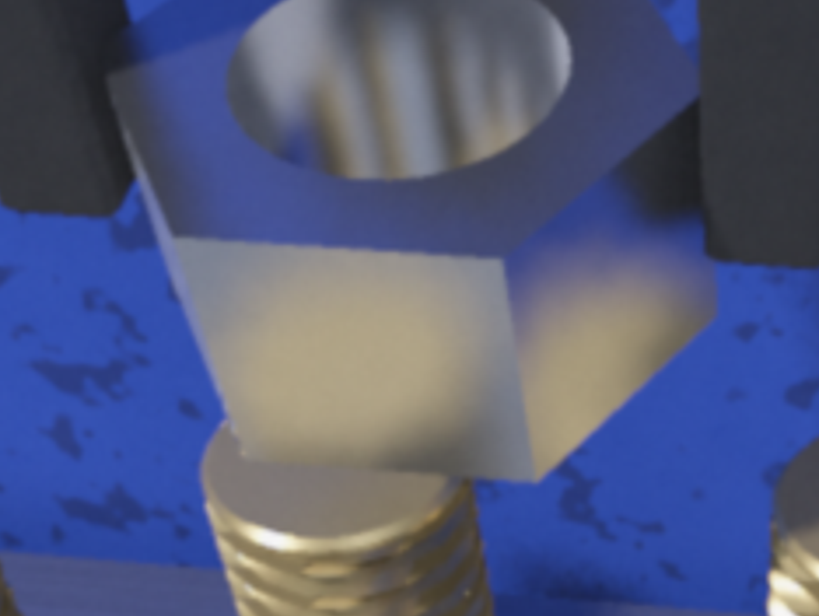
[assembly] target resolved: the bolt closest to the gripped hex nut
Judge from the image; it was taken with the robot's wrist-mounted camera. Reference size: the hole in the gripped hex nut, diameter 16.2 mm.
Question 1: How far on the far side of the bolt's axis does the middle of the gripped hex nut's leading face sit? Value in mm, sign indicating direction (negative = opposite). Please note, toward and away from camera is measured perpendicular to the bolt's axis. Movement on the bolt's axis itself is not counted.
-2
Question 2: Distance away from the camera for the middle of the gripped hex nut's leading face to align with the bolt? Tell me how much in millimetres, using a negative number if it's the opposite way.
2
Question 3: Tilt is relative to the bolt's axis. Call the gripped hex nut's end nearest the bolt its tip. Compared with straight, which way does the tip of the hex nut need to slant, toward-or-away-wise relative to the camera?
Toward the camera
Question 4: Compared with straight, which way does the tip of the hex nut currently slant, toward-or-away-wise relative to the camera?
Away from the camera
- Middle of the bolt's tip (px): (333, 453)
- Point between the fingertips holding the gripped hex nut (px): (425, 196)
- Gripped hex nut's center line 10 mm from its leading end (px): (410, 135)
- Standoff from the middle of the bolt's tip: 11 mm
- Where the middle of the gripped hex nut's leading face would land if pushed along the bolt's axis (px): (467, 459)
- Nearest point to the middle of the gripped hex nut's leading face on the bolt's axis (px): (297, 295)
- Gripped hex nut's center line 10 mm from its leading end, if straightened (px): (415, 126)
